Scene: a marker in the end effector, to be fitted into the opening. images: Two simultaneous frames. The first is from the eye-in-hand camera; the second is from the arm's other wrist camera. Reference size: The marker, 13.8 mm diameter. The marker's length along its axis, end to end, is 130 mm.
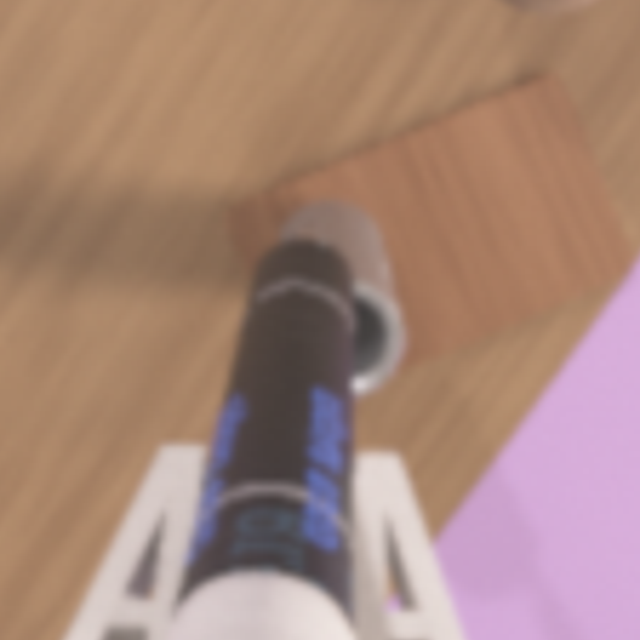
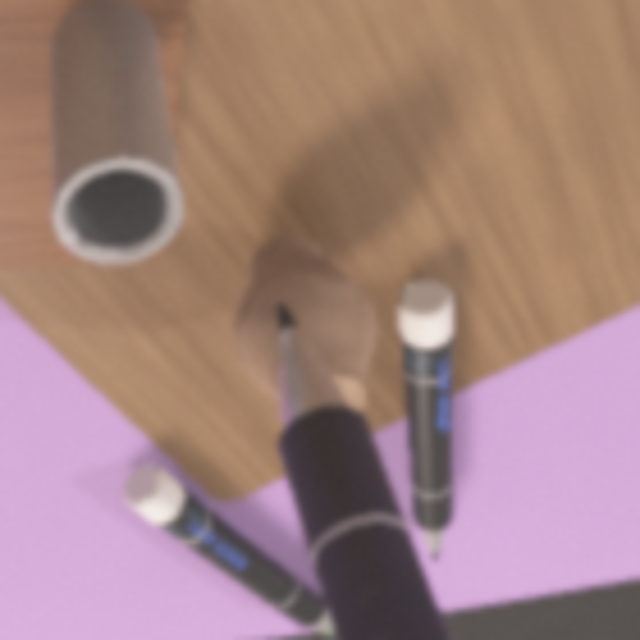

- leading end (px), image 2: (281, 305)
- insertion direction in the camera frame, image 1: [-0.07, -0.09, 0.99]
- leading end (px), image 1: (309, 229)
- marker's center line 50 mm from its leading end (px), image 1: (296, 341)
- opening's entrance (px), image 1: (338, 340)
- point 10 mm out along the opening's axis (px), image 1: (340, 361)

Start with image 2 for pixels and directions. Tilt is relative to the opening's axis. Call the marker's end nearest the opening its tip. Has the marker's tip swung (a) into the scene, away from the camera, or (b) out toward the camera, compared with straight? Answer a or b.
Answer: a

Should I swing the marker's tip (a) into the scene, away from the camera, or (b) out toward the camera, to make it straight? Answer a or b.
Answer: b
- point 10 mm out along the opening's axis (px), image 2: (123, 254)
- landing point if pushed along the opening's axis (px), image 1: (308, 199)
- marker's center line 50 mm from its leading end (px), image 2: (363, 555)

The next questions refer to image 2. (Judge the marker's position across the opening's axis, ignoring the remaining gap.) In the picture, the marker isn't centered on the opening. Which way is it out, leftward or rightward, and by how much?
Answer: Rightward, 23.3 mm

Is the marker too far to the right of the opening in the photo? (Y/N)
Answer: Y
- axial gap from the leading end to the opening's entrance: 18.3 mm
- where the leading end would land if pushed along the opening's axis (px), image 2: (262, 233)

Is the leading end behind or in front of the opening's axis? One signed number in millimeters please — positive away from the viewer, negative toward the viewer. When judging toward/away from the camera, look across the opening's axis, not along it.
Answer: 10.4

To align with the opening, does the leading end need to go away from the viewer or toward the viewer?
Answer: toward
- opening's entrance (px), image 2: (118, 214)
